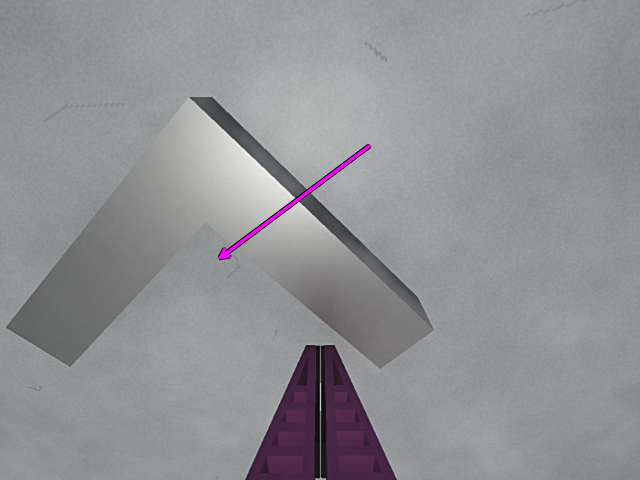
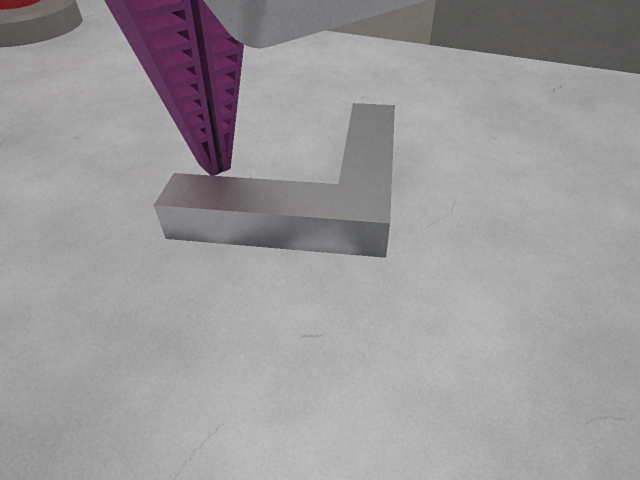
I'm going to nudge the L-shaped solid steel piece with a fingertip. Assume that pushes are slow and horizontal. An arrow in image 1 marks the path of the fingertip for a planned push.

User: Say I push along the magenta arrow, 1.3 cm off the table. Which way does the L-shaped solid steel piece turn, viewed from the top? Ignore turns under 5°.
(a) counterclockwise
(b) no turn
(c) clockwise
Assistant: b
